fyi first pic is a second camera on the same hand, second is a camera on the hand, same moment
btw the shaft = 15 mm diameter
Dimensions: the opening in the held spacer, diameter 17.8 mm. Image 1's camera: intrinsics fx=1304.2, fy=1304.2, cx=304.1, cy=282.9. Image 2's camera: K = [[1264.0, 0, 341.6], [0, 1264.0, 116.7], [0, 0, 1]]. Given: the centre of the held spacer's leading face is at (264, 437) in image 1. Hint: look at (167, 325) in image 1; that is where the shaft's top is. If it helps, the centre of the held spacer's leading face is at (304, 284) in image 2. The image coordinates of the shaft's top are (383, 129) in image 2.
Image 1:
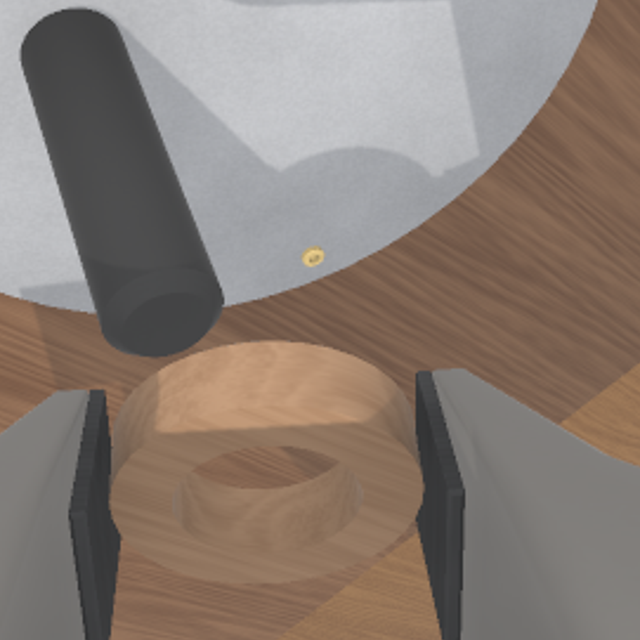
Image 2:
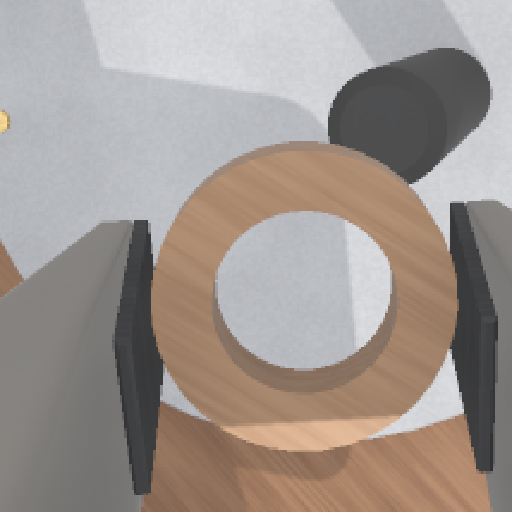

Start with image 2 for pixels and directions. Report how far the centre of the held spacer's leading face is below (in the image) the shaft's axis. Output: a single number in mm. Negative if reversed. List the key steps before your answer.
Leading end at (304, 284), shaft at (383, 129)
Gap along the axis ≈ 27.6 mm
Pushed straight on, it lands at (359, 232)
Its miss has a component of 103.9 px toward the bottom of the picture
Scale that way ≈ 8.13 px/mm
Offset = 103.9 / 8.13 = 12.8 mm
Final answer: 12.8
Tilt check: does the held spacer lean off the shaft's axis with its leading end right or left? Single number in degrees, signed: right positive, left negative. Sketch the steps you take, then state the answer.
Leading end at (304, 284)
10 mm back along its center line: (305, 309)
If it were straight, that would be at (277, 308)
The difference has a component of 26.7 px right
At about 10.37 px/mm, that's 26.7 / 10.37 = 2.6 mm
Its back end leans asin(2.6 / 10) = 15° that way, so its leading end points left
Final answer: -15
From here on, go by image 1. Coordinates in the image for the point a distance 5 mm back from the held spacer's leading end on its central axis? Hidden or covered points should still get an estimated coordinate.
(266, 479)
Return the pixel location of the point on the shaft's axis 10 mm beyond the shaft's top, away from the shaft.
(189, 389)
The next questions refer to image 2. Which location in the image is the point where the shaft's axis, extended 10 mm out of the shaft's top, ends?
(367, 139)
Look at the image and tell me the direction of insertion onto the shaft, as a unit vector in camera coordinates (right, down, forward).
[0.22, -0.10, 0.97]
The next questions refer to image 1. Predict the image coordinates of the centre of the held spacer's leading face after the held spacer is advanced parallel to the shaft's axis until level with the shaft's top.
(189, 243)
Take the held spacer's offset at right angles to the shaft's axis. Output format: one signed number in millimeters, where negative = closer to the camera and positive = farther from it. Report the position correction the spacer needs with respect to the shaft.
11.9
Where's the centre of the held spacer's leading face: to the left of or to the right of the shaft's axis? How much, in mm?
5.6 mm right
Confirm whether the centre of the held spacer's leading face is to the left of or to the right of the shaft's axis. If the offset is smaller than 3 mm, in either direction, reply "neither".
Right
